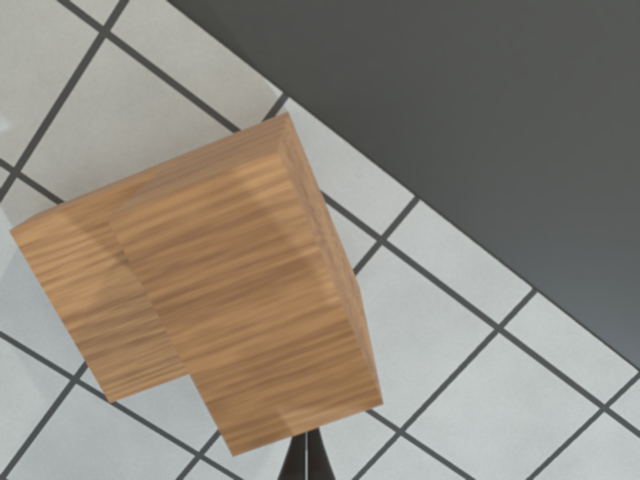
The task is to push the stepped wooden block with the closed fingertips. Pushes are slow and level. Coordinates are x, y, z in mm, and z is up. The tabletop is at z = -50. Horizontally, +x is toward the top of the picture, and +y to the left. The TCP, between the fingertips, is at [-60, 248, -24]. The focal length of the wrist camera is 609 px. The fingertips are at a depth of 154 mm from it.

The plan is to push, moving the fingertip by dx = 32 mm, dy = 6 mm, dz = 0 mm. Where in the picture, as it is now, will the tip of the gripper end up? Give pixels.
[280, 317]

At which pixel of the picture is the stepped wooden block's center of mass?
[229, 267]

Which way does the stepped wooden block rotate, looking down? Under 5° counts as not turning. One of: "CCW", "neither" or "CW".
CCW
